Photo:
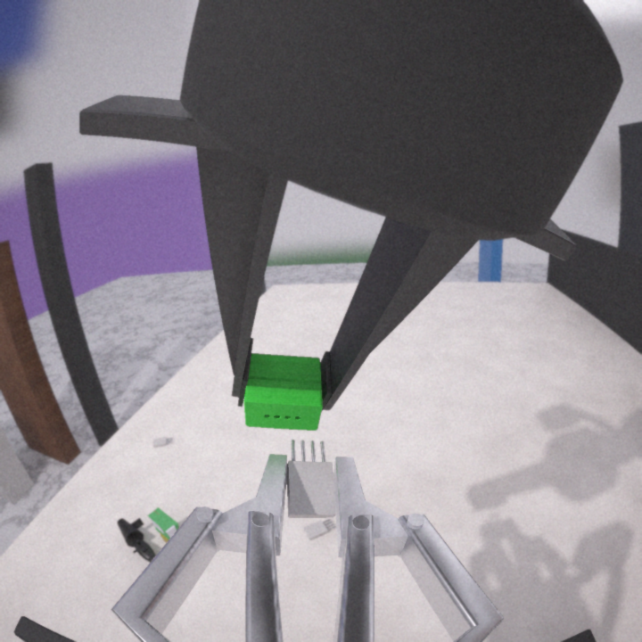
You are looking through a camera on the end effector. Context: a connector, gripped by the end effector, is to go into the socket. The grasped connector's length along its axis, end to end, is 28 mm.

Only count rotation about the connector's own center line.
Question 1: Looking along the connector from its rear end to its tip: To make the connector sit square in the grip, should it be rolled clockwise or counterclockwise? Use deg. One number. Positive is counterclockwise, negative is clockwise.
11

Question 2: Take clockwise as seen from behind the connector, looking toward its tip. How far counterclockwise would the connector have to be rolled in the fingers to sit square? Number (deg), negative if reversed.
11
